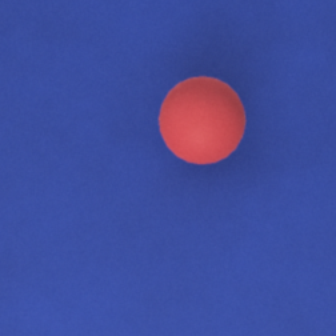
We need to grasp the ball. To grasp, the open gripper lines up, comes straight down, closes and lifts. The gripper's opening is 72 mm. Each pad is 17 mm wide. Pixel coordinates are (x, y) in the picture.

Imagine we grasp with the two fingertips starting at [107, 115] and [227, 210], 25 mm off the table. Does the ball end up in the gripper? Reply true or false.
false
